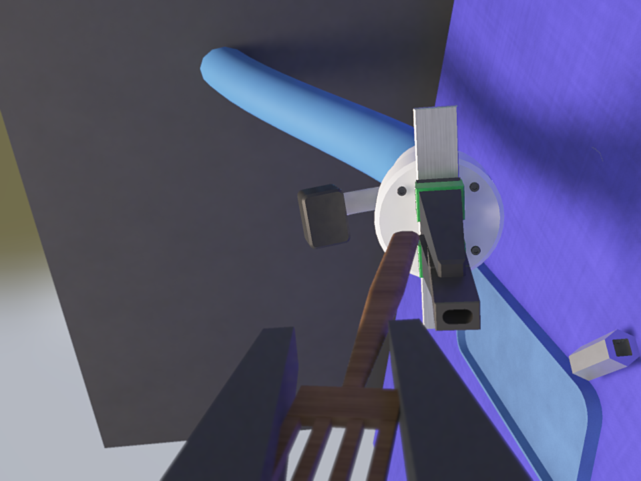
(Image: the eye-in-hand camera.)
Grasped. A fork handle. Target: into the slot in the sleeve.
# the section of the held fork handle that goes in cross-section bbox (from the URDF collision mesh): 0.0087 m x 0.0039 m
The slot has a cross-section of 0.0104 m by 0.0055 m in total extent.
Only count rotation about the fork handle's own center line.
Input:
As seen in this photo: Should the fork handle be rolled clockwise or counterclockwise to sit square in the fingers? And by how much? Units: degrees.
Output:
0°
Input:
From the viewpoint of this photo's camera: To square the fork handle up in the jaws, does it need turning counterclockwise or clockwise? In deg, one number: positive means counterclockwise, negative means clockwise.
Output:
0
